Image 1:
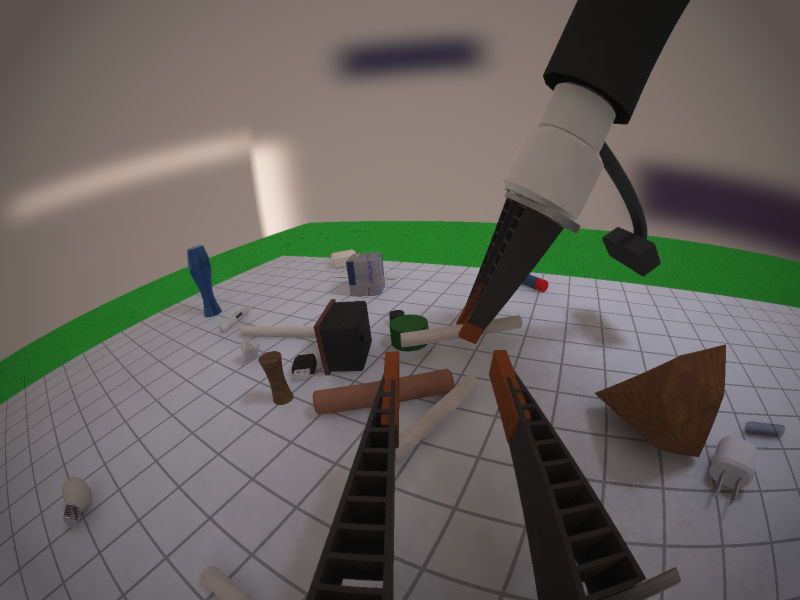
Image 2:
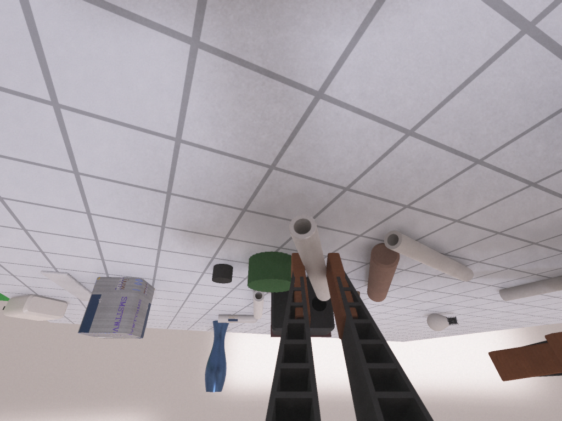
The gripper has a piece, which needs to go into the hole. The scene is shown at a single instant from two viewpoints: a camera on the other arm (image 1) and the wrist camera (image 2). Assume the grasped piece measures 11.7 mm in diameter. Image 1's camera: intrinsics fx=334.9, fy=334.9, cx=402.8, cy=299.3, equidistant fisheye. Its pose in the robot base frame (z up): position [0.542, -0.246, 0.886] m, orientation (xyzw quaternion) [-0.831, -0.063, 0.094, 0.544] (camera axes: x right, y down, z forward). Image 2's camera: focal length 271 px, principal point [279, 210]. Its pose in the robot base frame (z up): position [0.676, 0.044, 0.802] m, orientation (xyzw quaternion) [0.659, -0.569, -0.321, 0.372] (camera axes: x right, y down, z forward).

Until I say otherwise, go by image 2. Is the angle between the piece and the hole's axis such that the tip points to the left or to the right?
right
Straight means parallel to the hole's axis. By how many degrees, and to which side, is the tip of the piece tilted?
13° to the right
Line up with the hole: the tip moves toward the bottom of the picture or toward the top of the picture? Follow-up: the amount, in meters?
down, 0.001 m
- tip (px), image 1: [401, 340]
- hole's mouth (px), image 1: [361, 341]
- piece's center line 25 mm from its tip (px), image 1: [431, 336]
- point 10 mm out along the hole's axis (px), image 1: [373, 341]
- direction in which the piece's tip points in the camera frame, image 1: [-0.98, 0.13, -0.12]
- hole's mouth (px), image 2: [319, 303]
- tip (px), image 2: [323, 292]
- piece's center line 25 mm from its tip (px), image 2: [320, 283]
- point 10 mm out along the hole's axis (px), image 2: [320, 300]
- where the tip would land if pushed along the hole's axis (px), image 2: [318, 302]
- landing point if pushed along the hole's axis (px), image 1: [362, 342]
